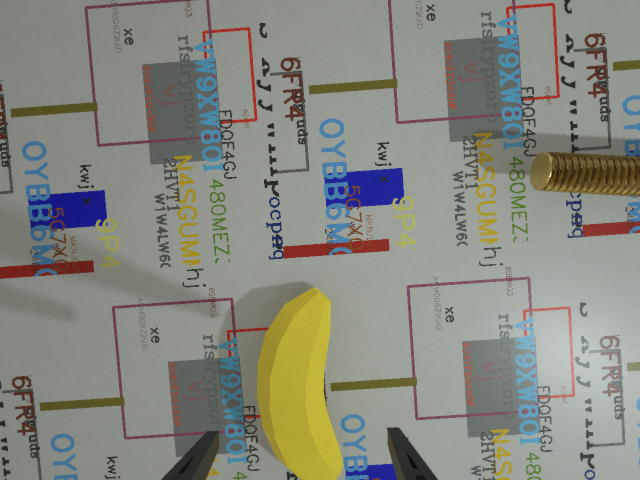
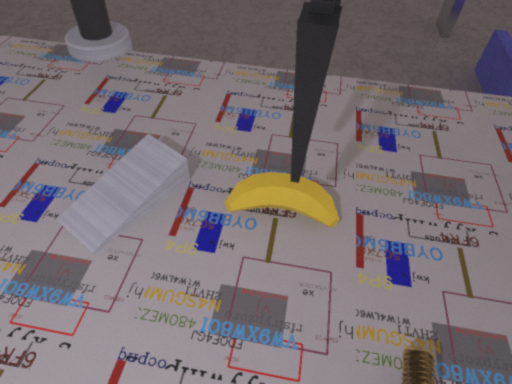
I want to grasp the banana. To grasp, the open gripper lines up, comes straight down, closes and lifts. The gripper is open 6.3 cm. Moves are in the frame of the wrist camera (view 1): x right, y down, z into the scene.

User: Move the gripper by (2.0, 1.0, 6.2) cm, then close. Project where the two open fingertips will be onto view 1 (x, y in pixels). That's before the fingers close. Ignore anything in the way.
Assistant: (286, 399) and (405, 396)

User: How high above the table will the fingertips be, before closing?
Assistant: 1.7 cm

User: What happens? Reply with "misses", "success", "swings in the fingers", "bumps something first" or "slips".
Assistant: bumps something first

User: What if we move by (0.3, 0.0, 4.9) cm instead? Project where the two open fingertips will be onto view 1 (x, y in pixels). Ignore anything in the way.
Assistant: (250, 390) and (377, 387)

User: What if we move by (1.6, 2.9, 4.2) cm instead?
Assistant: (274, 455) and (406, 452)

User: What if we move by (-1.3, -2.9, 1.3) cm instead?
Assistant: (193, 353) and (348, 350)

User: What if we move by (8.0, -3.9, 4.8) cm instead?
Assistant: (406, 313) and (534, 310)

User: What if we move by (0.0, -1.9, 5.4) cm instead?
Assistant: (245, 350) and (368, 347)

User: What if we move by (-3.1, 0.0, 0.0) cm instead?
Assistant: (135, 439) and (303, 435)
